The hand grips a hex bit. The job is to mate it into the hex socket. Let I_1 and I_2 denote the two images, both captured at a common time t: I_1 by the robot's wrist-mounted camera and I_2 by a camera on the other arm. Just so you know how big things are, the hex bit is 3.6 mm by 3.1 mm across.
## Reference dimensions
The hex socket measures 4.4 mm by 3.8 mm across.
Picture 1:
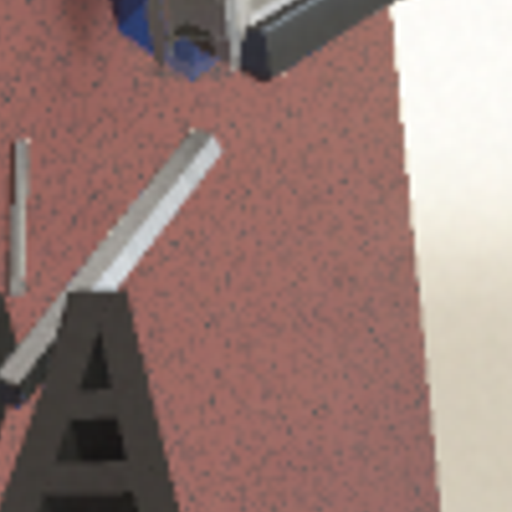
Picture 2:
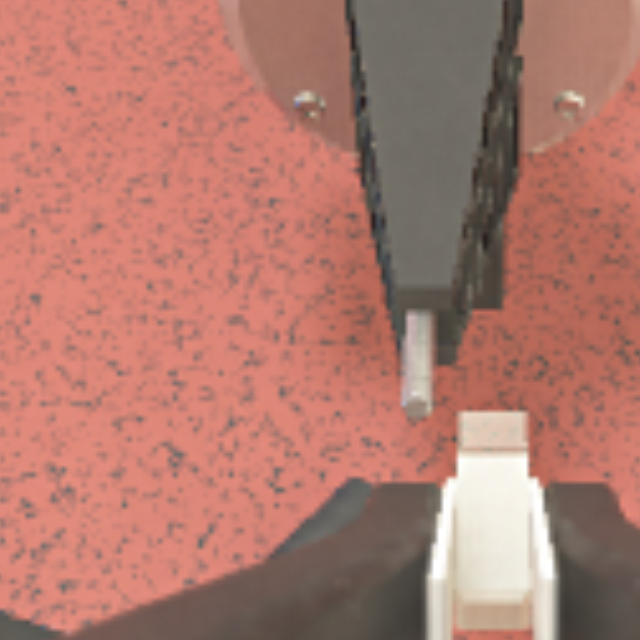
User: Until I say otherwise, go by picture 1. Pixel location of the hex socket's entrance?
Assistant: [190, 44]
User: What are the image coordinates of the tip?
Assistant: [204, 143]
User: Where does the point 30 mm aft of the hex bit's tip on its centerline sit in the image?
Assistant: [12, 386]
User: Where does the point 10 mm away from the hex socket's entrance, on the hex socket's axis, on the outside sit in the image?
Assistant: [174, 115]
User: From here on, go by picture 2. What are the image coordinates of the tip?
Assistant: [417, 408]
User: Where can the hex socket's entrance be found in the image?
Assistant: [492, 431]
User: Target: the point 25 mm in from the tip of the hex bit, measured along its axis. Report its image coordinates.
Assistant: [420, 318]
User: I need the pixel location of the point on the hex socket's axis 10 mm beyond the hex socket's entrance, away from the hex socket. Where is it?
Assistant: [492, 364]
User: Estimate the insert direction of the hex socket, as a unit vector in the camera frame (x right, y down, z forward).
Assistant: [0.00, 0.73, -0.68]
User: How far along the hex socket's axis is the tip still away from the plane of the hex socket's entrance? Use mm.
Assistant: 3 mm
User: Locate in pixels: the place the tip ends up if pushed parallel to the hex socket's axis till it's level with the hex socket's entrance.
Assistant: [416, 428]
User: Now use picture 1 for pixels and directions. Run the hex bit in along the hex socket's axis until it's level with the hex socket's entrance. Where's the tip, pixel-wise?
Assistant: [208, 122]
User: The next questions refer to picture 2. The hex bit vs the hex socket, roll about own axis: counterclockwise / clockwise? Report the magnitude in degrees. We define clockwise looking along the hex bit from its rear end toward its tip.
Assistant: Can't tell exactly from this view: somewhere between 5° clockwise and 29° counterclockwise. A closer look or another angle would help.
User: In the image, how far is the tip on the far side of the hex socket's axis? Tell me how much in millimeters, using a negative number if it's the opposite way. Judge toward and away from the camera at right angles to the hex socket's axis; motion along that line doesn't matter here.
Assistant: 0
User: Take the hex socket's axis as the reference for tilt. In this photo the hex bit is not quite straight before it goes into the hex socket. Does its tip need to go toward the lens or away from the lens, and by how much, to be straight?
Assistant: Away from the lens, 22°
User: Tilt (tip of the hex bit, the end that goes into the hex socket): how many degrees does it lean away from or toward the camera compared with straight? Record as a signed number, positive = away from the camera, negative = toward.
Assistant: -22°
